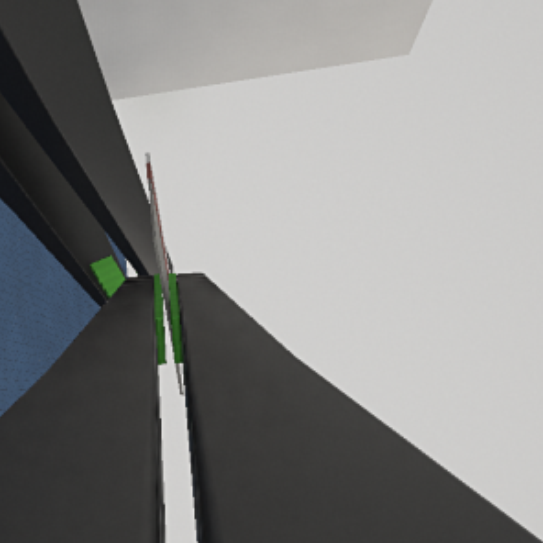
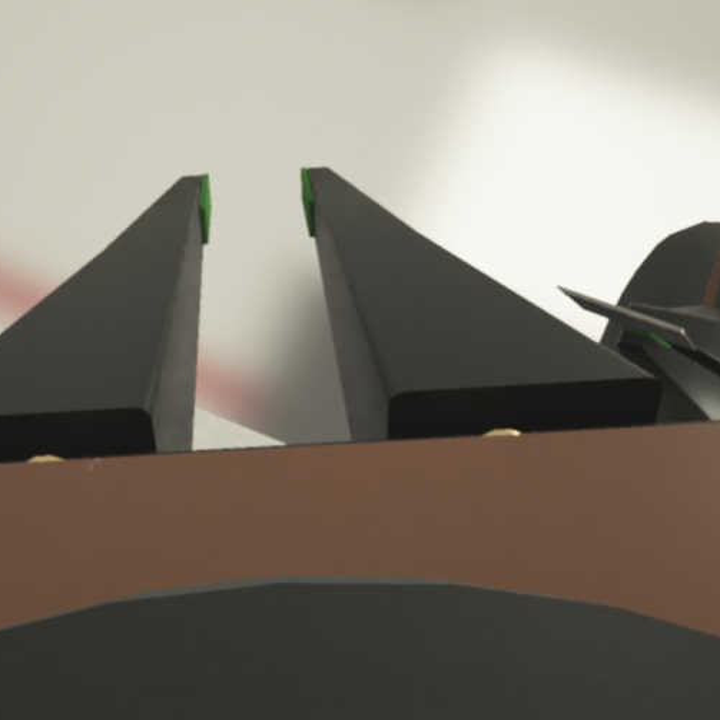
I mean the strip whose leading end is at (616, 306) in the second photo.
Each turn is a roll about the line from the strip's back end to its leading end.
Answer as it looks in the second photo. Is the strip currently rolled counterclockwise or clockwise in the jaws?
clockwise
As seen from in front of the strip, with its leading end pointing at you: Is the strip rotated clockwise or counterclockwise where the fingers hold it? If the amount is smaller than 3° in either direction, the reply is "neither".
clockwise
